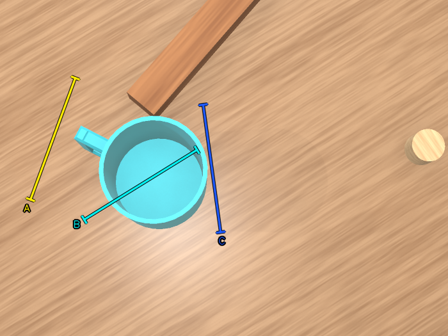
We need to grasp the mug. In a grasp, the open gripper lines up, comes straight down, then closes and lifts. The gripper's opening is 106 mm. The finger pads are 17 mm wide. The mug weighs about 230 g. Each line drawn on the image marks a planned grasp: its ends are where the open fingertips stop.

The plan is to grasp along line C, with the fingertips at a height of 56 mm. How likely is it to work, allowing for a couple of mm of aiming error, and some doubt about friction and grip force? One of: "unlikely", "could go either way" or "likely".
unlikely
